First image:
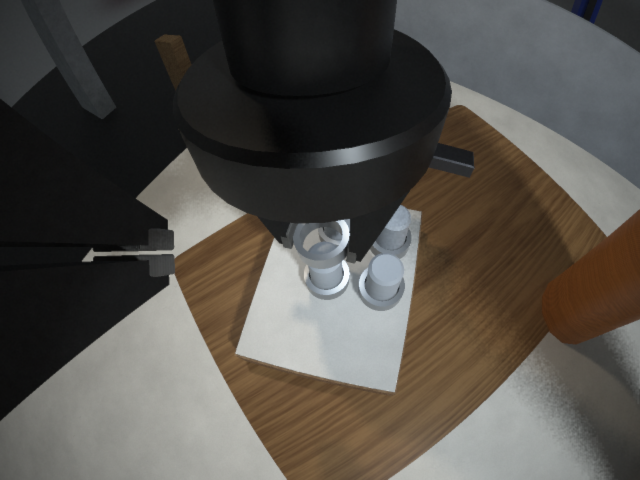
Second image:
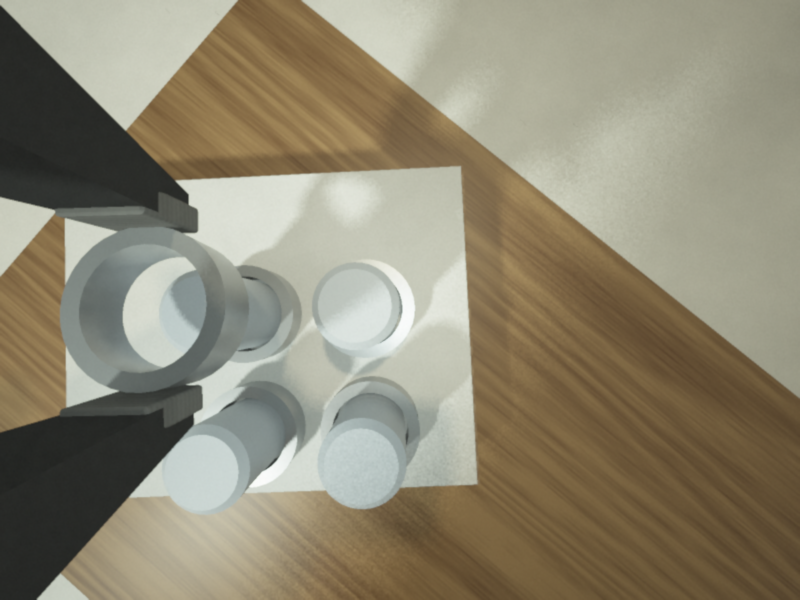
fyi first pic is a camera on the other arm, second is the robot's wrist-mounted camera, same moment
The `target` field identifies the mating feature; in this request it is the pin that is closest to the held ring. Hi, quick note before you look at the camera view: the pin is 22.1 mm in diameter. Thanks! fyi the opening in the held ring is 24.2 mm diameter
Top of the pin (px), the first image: (323, 255)
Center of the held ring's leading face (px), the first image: (323, 244)
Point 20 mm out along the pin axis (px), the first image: (321, 239)
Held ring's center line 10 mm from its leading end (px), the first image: (321, 235)
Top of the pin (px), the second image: (197, 312)
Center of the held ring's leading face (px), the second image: (177, 312)
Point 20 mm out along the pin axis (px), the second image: (140, 311)
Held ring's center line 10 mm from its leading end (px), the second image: (145, 307)
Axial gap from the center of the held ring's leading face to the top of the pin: 11 mm
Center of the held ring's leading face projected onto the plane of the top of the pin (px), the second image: (204, 312)
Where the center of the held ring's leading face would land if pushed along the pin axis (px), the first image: (324, 253)
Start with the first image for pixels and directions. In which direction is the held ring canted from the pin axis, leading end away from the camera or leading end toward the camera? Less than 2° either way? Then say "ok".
ok
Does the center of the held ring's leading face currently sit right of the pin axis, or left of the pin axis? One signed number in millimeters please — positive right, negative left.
1
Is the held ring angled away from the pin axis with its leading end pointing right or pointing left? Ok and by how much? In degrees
4° right
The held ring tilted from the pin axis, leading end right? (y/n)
Yes
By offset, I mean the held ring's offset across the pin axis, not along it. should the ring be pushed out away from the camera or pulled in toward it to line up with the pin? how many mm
pulled in toward the camera, 2 mm
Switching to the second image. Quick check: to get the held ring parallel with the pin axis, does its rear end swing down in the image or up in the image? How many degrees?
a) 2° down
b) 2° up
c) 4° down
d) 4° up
c
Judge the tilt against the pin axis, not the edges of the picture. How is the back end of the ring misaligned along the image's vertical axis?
Tilted up
